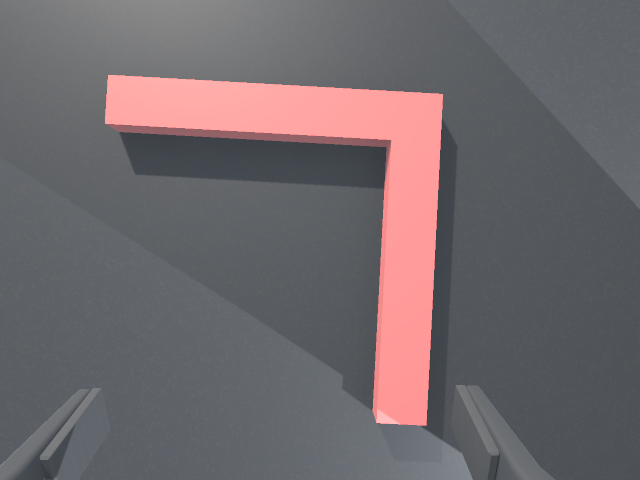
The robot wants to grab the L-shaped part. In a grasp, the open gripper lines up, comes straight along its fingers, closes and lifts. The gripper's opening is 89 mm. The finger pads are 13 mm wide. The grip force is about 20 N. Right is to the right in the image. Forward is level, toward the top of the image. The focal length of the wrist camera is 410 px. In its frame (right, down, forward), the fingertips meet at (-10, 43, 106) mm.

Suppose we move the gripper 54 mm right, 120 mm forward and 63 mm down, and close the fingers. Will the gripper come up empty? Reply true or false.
true
